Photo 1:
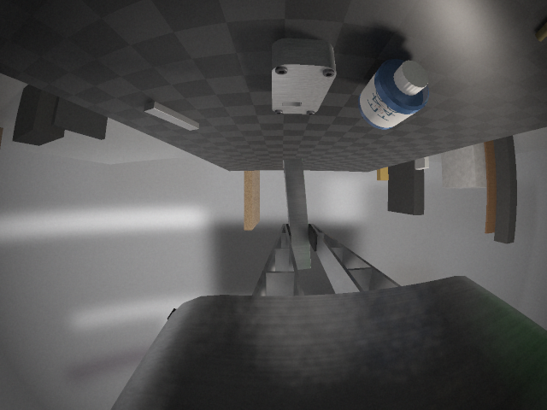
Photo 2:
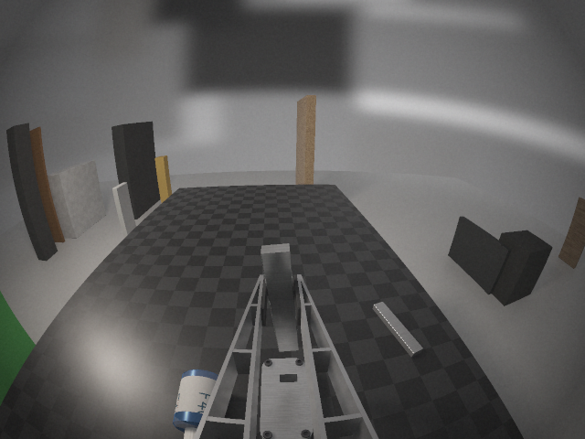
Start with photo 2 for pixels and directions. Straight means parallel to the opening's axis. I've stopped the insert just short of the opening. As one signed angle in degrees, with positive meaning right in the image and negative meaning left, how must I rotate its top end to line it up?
5.0°
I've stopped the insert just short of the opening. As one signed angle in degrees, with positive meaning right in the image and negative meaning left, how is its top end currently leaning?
-5.0°
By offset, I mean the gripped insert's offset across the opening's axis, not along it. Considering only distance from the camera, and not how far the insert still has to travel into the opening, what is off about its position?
It is too far from the camera
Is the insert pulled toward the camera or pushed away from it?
pushed
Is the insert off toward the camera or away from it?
away
